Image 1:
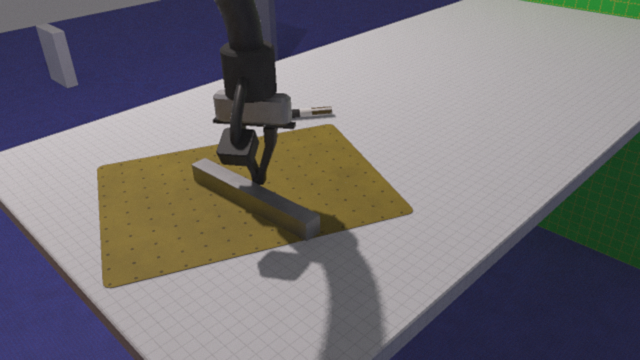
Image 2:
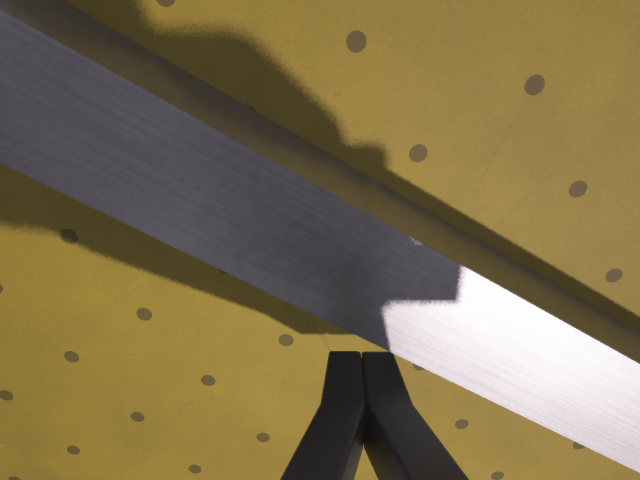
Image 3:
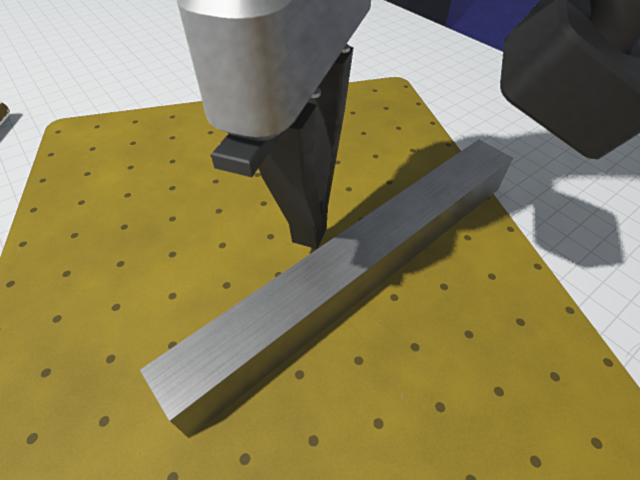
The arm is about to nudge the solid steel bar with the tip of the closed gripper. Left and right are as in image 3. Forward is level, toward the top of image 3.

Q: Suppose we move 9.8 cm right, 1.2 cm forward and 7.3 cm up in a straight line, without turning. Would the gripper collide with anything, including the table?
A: Yes.
